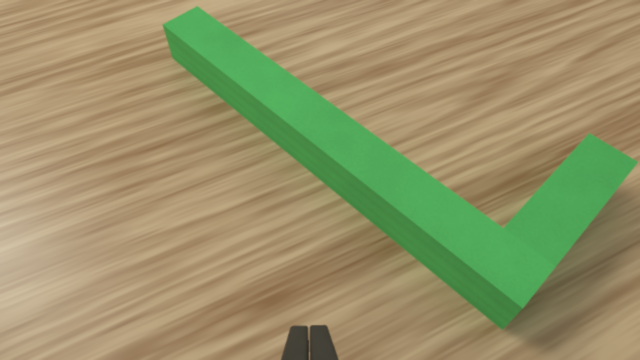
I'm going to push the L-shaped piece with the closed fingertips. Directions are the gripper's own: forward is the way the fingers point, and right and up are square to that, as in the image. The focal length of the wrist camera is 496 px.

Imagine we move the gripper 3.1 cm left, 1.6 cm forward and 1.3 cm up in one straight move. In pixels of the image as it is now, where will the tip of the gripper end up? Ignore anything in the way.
[202, 279]

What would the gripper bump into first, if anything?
Nothing
